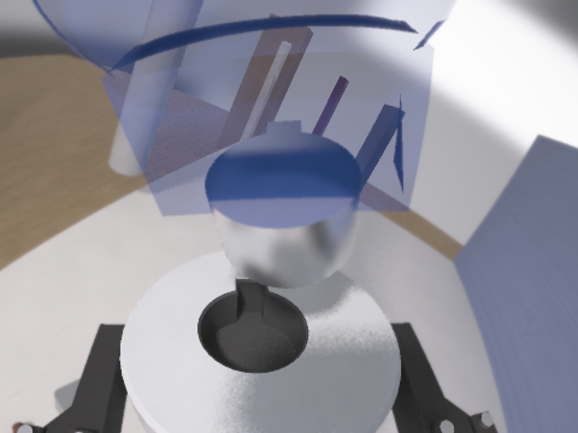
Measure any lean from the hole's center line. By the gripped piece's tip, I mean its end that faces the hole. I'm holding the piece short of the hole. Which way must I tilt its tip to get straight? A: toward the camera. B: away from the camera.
A
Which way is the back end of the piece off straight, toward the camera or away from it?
Toward the camera, by 15°.
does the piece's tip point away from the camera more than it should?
yes
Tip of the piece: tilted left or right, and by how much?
Right by 10°
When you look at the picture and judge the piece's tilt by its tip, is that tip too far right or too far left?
The tip is too far right.
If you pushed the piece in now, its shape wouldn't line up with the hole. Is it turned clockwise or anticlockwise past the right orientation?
It's turned clockwise past it.
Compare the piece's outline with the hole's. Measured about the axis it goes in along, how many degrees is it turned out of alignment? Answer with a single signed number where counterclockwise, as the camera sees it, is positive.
-9 degrees
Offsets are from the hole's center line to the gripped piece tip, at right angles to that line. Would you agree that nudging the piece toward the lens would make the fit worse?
Yes
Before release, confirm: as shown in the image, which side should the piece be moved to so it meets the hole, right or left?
Left
